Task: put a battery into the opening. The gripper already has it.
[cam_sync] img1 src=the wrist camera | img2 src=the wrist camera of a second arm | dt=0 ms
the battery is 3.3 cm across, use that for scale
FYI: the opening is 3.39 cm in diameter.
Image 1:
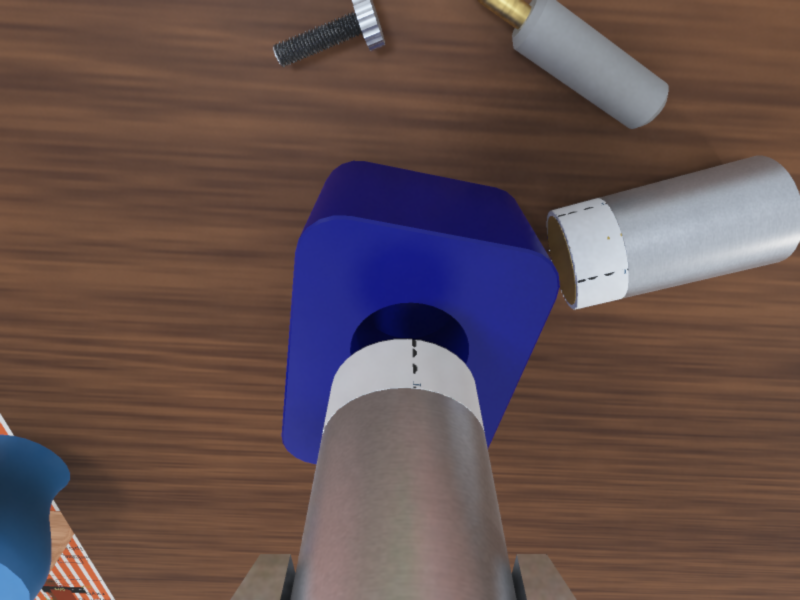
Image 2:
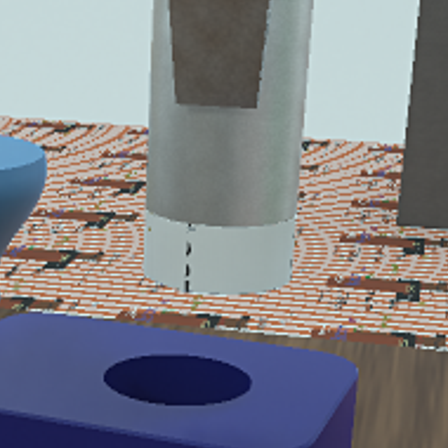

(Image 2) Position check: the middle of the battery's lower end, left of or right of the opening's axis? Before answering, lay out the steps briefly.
Tip at (217, 274), opening at (177, 379)
Gap along the axis ≈ 24.8 mm
Pushed straight in, it lands at (211, 379)
Its miss has a component of 33.5 px right
Scale that way ≈ 4.39 px/mm
Offset = 33.5 / 4.39 = 7.6 mm
Answer: Right

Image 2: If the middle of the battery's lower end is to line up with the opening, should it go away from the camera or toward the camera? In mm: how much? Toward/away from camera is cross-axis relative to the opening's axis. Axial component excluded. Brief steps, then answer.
Image 2: tip at (217, 274), opening at (177, 379)
Image 1: tip at (403, 395), opening at (409, 352)
Let g be the gap along the axis, d the offset away from image 2's camera, and s the offset to the right in image 2
s ≈ 7.6 mm
In image 2 it looks 23.6 mm out along the axis: 0.94 g + 0.34 d = 23.6
In image 1 it looks -1.5 mm across the axis (right is positive): -1.0 d - 0.07 s = -1.5
Solving: g = 24.8 mm, d = 1.0 mm
Answer: Toward, 1.0 mm

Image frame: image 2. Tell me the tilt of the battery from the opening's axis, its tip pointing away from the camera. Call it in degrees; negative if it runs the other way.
0
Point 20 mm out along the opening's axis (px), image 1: (410, 403)
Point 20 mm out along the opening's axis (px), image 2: (181, 294)
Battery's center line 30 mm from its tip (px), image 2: (225, 138)
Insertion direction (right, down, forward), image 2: [-0.03, 0.92, 0.39]
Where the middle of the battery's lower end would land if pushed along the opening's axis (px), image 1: (403, 331)

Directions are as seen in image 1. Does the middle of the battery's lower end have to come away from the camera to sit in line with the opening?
Yes

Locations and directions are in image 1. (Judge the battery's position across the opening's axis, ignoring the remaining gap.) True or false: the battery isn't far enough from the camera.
True
